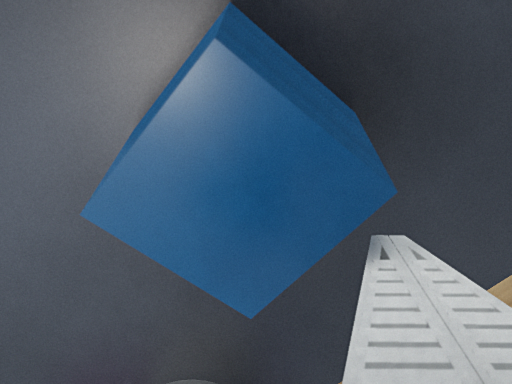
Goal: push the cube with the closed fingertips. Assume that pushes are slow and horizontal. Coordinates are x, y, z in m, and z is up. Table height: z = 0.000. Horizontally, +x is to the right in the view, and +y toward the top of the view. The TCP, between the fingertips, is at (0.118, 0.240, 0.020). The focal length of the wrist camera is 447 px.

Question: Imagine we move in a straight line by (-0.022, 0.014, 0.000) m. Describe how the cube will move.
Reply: It slides along with almost no turn.

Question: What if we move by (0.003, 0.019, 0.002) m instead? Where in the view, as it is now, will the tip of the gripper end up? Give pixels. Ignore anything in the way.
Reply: (418, 176)
